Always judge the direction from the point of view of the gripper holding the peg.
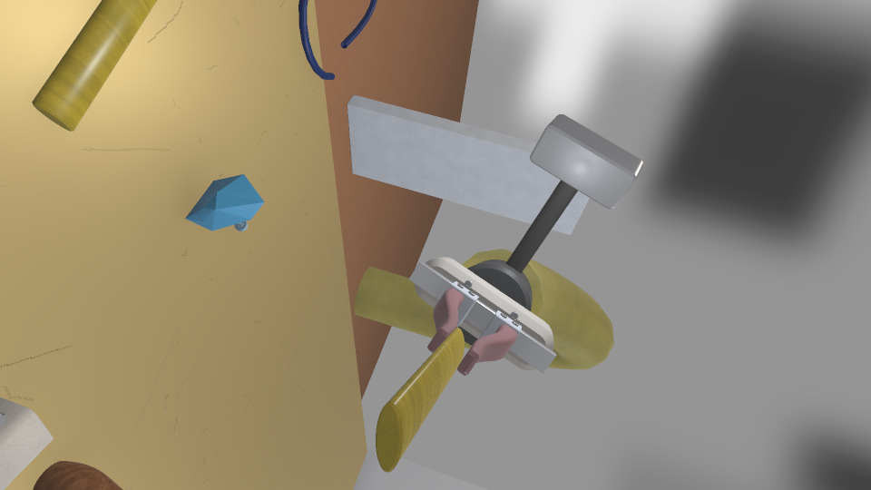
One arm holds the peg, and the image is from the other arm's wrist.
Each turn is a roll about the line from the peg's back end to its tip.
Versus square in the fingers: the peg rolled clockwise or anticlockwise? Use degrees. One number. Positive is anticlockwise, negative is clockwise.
-30.0
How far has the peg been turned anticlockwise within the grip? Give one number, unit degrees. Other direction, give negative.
-30.0
